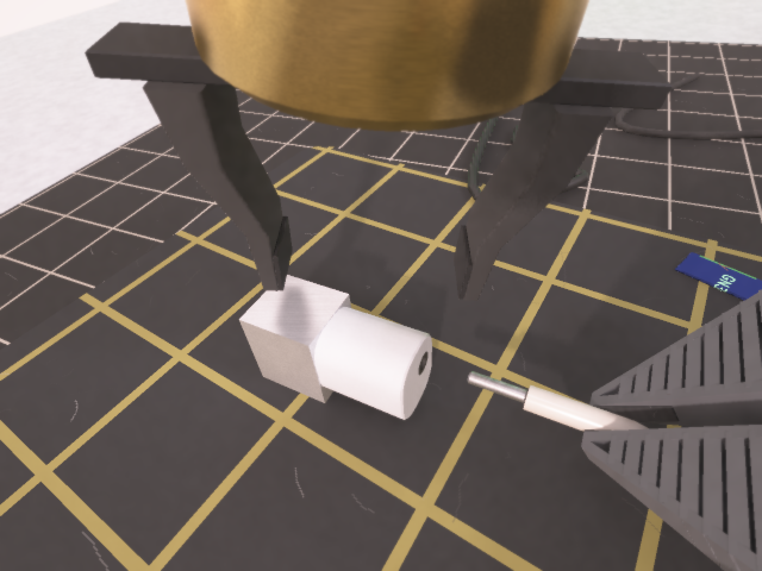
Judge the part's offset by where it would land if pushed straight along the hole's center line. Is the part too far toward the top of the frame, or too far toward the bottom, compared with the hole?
Too far toward the top
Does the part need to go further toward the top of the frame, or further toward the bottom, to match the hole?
Further toward the bottom
